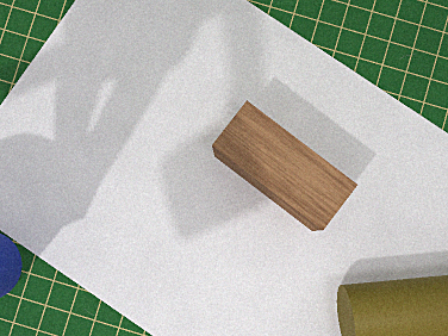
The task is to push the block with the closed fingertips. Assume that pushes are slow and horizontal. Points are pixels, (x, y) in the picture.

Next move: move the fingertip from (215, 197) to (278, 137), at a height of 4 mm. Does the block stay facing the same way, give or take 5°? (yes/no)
no
